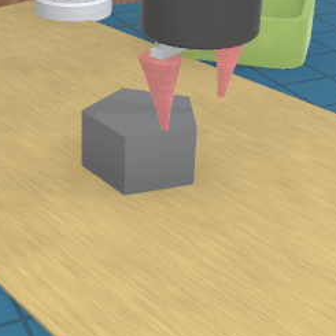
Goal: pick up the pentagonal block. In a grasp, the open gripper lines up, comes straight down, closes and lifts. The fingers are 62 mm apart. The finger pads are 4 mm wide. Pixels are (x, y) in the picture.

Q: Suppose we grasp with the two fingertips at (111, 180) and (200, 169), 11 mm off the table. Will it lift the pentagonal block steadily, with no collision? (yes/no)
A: yes
